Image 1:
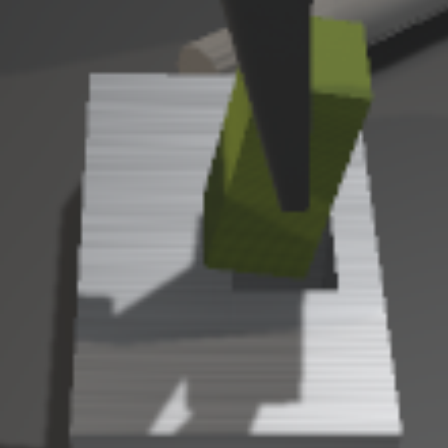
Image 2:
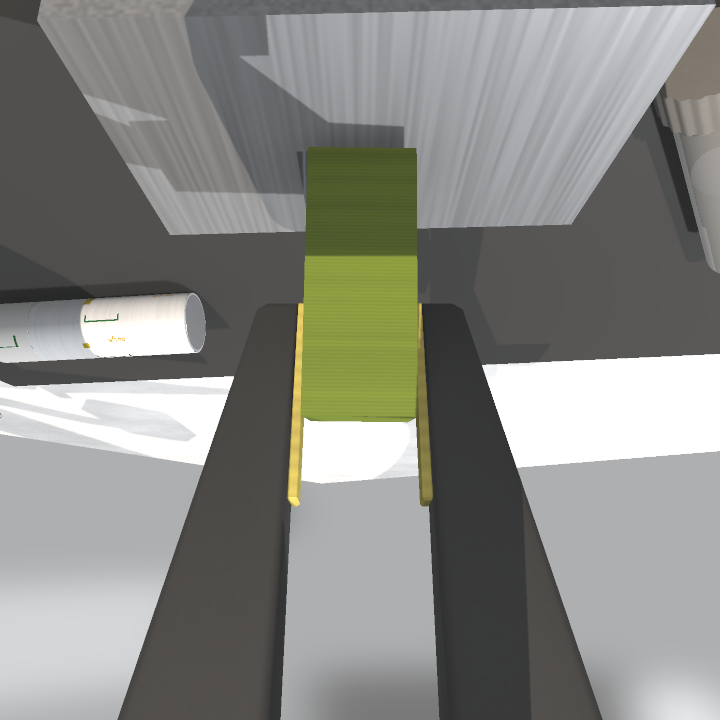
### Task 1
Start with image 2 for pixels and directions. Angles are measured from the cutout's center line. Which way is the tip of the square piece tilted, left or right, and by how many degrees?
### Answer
Right, 2 degrees

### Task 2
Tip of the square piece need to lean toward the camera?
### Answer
No

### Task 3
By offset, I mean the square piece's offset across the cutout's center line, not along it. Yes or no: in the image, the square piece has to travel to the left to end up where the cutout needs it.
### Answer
Yes

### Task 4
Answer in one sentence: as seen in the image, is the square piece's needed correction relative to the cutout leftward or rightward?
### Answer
Its needed correction is leftward.

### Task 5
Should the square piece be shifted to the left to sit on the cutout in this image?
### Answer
Yes

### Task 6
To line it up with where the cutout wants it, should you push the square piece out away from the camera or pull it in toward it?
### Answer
Push out

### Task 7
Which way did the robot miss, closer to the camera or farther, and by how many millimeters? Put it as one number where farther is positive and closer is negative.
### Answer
-4.9 mm
